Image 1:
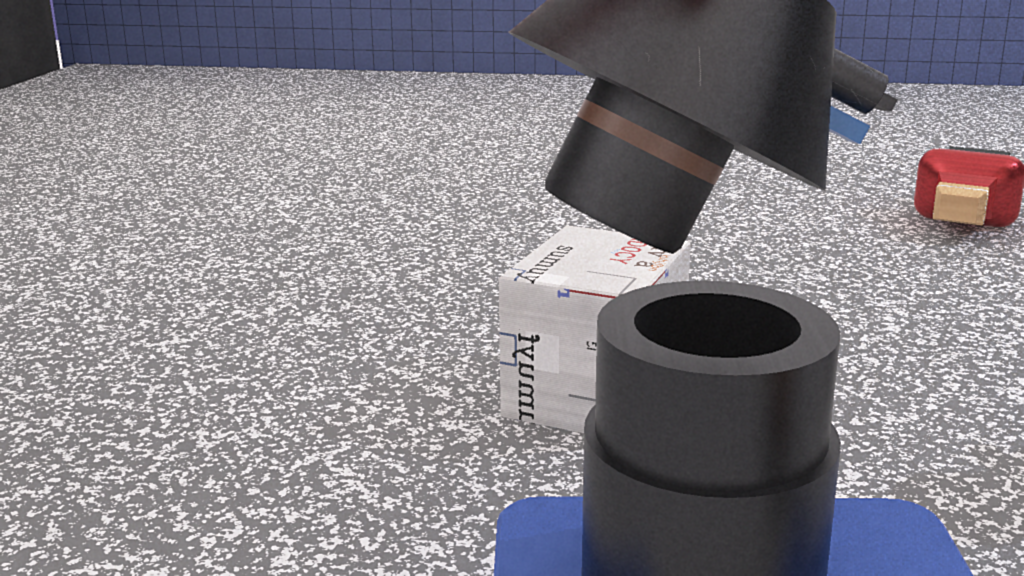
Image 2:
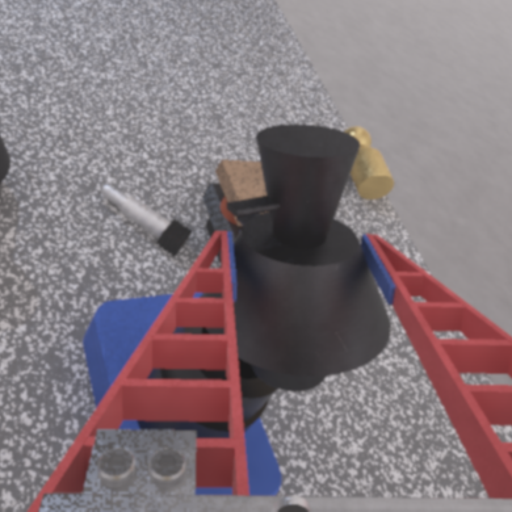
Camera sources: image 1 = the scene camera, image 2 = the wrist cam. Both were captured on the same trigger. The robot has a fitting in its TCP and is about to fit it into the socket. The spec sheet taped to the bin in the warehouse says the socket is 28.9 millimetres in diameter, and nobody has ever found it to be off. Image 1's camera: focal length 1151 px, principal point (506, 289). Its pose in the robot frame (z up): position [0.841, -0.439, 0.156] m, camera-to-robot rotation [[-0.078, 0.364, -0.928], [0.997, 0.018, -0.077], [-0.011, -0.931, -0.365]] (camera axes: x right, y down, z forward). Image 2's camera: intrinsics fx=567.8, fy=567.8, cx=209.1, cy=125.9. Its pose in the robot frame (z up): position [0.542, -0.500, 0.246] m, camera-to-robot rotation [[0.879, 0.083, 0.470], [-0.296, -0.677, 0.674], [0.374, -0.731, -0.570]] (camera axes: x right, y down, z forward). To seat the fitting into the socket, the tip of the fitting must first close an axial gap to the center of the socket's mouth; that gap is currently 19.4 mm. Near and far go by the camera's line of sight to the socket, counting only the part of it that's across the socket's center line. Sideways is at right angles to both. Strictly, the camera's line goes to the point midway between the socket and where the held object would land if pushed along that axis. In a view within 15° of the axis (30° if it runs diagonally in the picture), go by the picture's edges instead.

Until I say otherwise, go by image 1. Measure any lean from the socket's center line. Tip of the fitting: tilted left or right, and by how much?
Left by 25°

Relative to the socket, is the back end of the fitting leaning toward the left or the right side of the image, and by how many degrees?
Toward the right side, 25 degrees

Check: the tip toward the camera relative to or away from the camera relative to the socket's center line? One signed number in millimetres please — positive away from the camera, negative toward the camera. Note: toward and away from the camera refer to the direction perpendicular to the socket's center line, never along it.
-3.4

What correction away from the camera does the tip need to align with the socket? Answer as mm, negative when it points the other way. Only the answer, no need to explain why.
3.4

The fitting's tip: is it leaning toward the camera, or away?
toward

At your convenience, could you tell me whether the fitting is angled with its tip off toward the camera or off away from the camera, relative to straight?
Toward
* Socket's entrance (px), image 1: (716, 323)
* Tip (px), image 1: (609, 220)
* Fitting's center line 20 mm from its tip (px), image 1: (664, 112)
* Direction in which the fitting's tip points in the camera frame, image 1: [-0.44, 0.88, 0.17]
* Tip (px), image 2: (289, 363)
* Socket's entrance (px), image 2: (238, 339)
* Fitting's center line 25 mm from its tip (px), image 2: (294, 295)
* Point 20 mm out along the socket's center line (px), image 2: (262, 309)
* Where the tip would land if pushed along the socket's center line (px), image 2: (263, 391)
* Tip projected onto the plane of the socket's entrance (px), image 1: (607, 326)

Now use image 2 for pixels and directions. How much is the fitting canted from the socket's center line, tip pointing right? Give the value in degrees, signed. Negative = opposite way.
28
